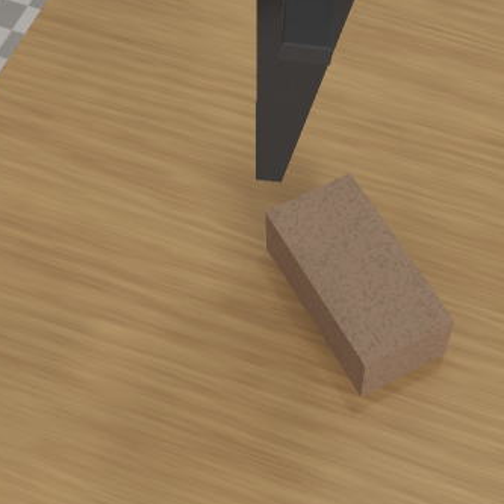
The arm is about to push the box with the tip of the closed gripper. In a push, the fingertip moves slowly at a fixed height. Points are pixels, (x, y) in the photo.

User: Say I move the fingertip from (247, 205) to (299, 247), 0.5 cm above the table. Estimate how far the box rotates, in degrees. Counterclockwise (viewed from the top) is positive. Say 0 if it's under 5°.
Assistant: 0
